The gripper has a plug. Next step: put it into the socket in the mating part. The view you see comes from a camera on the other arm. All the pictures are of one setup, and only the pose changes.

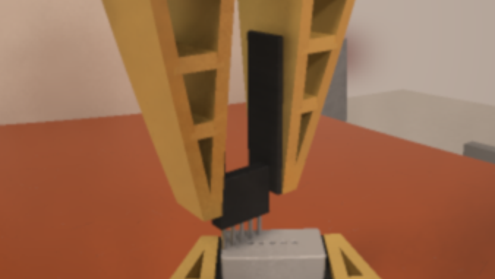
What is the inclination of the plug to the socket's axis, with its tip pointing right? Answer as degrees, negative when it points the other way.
1

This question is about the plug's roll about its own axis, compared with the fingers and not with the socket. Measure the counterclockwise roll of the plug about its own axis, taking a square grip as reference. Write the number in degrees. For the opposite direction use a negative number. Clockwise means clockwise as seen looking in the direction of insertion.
0

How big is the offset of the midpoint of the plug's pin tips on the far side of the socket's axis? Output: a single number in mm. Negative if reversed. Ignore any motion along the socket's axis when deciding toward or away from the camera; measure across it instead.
0

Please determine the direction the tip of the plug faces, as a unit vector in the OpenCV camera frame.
[0.01, 0.99, 0.14]

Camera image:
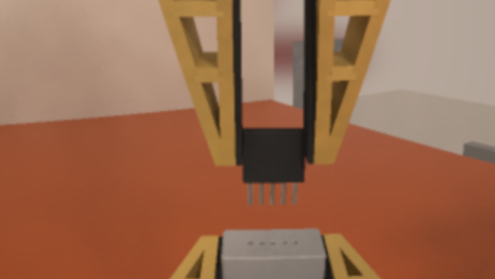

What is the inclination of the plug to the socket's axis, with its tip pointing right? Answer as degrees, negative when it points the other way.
-1

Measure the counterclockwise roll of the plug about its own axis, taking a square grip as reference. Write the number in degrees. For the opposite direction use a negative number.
3

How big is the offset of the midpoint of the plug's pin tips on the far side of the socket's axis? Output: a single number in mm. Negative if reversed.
2

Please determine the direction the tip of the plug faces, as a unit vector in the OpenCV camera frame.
[-0.02, 0.99, 0.10]

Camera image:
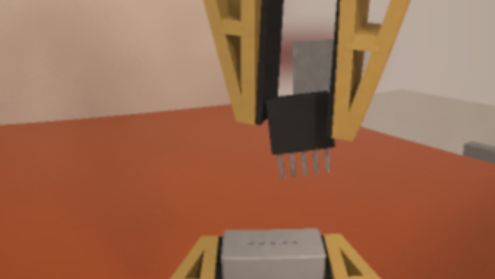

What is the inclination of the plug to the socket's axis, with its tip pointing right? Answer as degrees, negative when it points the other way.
6

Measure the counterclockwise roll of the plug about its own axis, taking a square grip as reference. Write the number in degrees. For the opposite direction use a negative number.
22

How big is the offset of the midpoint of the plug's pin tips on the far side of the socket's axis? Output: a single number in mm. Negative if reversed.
0

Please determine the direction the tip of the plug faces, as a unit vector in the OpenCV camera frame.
[0.11, 0.99, 0.07]

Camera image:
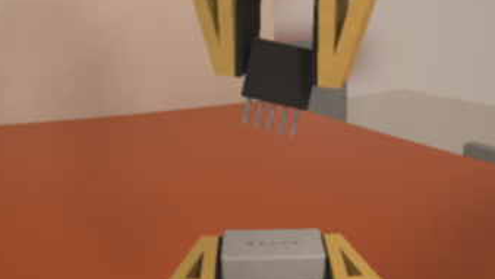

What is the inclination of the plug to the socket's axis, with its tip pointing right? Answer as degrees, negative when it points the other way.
-12

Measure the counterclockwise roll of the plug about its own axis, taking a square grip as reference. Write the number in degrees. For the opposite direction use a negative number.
14

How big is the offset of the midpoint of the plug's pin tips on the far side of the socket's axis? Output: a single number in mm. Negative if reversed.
-4

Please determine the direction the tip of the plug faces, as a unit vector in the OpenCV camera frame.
[-0.21, 0.98, 0.06]

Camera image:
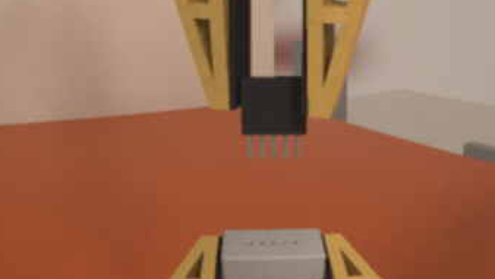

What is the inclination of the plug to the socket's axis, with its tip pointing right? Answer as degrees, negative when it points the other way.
0

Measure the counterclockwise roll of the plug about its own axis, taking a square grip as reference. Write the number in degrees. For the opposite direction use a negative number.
18

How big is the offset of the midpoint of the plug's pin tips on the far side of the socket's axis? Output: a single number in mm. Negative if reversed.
0

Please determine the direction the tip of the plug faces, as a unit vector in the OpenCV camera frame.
[0.00, 0.99, 0.14]

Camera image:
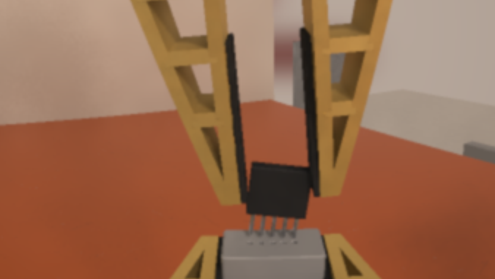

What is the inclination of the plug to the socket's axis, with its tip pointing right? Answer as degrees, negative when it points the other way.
-7

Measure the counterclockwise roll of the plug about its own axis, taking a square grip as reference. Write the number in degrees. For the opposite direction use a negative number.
-1

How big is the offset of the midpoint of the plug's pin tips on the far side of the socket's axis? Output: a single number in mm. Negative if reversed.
2

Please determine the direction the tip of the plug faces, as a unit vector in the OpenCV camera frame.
[-0.12, 0.98, 0.15]
